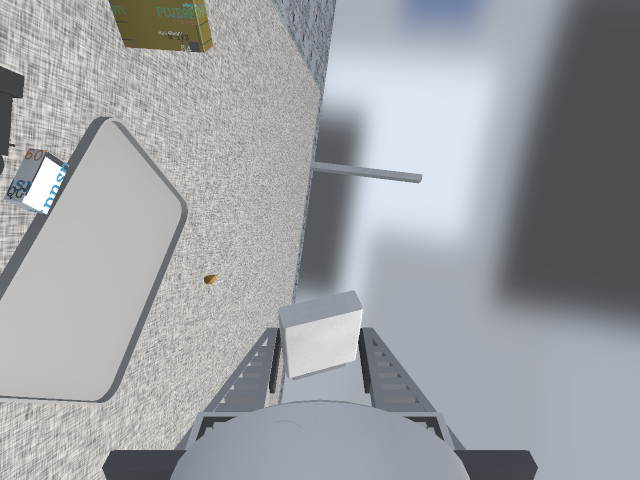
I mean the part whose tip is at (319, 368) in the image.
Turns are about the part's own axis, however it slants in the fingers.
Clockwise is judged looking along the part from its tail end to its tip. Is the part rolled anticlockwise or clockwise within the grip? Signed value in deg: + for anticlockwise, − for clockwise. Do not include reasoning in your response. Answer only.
17
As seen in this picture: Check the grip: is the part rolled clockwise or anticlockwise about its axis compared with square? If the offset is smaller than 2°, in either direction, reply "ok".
anticlockwise
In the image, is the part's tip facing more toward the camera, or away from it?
away
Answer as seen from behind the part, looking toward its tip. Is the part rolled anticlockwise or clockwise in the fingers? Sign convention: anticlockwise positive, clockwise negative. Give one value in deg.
17
